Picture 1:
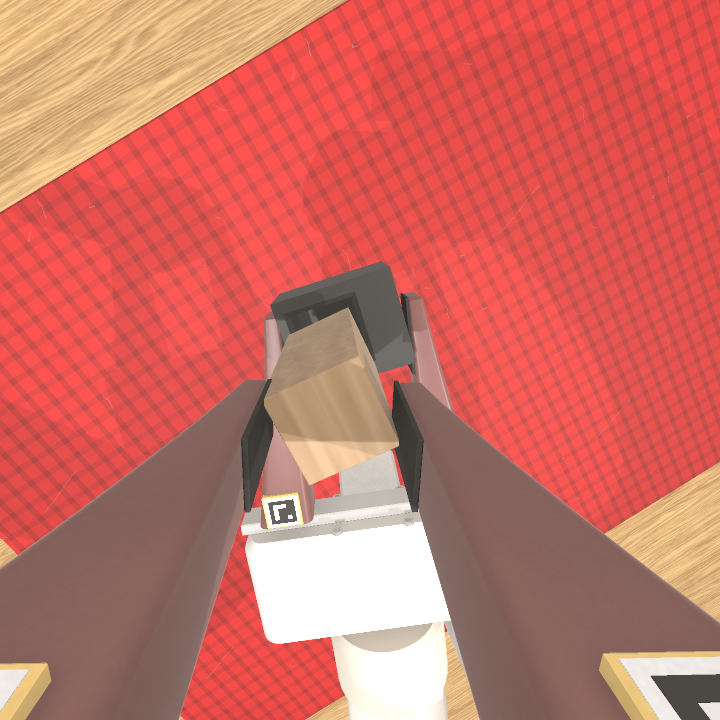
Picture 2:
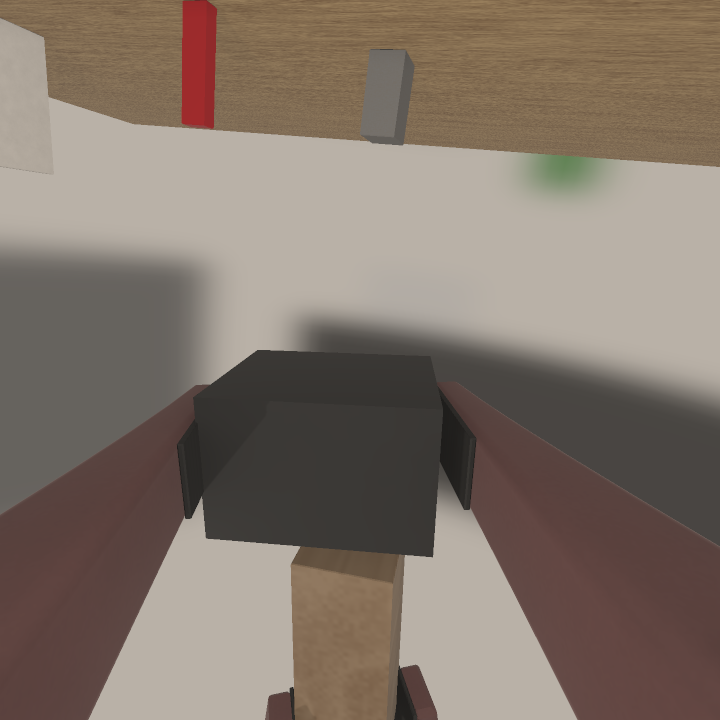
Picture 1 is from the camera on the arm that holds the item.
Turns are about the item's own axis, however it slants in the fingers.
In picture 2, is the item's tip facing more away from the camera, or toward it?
Toward
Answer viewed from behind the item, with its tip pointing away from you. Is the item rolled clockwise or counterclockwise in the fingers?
Counterclockwise
